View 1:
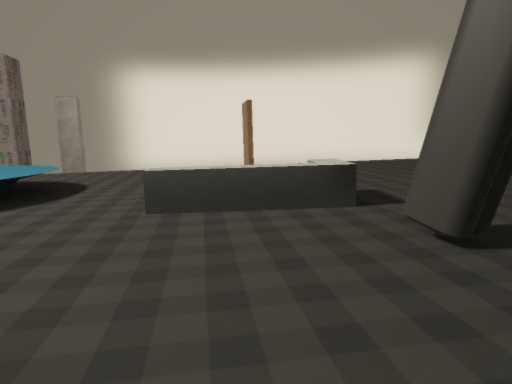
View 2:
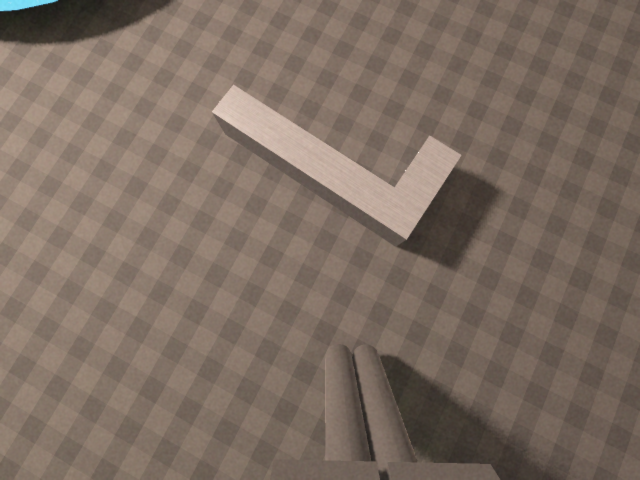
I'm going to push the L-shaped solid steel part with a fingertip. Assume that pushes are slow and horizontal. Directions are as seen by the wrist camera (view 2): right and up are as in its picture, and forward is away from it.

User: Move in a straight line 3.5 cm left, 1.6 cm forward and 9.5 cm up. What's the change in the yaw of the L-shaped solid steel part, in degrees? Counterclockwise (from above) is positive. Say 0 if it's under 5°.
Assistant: -17
